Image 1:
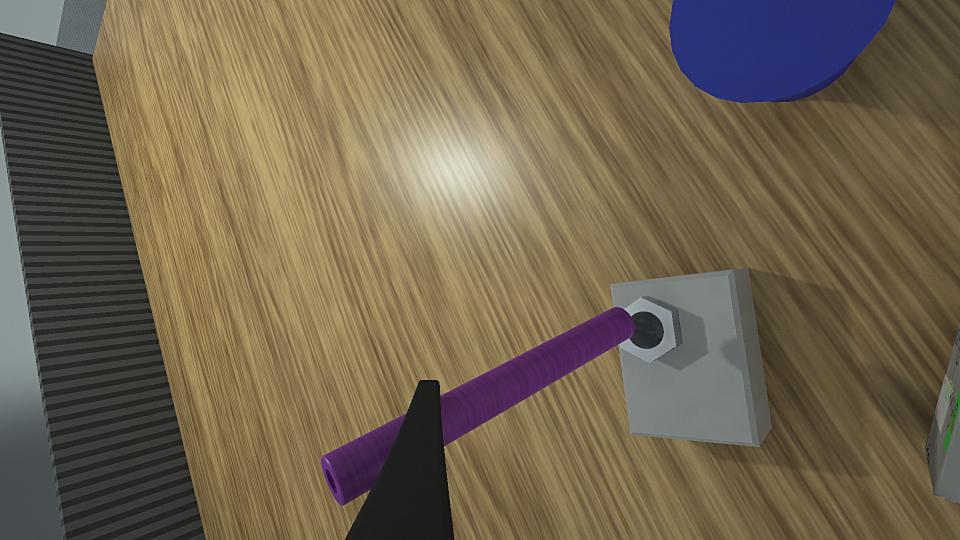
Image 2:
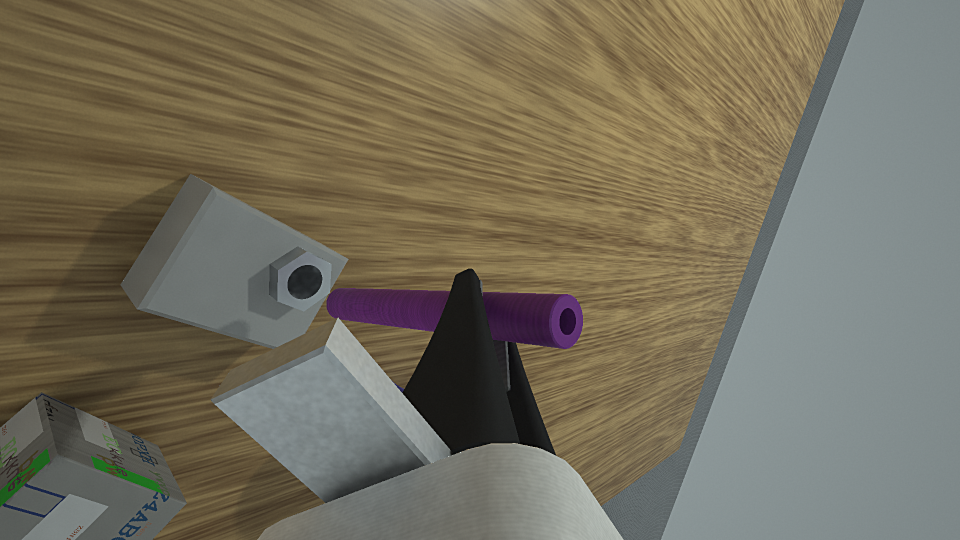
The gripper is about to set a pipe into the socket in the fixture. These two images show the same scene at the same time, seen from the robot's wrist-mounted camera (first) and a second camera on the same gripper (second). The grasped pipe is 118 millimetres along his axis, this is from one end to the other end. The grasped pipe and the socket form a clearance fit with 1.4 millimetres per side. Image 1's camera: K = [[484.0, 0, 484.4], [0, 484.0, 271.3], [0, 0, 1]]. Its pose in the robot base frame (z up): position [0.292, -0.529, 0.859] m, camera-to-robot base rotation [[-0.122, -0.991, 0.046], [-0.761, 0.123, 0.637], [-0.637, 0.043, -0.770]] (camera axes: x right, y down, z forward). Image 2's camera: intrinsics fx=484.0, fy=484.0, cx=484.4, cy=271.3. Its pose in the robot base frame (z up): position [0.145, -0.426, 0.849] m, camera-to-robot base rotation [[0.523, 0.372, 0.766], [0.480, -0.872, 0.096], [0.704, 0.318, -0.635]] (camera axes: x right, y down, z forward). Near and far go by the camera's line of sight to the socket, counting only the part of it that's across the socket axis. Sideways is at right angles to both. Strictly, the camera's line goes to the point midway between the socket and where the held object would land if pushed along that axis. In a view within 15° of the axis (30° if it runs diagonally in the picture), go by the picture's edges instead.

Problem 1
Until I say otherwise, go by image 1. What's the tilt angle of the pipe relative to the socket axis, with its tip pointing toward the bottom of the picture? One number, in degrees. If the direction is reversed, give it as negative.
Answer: -8
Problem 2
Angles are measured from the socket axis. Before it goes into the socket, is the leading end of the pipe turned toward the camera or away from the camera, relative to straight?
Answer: toward
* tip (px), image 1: (620, 323)
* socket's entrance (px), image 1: (644, 330)
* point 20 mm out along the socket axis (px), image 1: (625, 337)
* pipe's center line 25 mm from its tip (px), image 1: (577, 346)
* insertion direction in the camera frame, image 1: [0.64, -0.04, 0.77]
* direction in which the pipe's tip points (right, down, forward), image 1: [0.78, -0.28, 0.56]
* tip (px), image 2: (341, 303)
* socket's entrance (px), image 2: (305, 282)
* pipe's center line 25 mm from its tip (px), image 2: (371, 306)
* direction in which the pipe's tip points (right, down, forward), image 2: [-0.68, 0.01, 0.73]
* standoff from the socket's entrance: 22 mm
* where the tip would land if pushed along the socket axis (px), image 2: (316, 286)
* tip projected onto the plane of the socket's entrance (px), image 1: (642, 316)
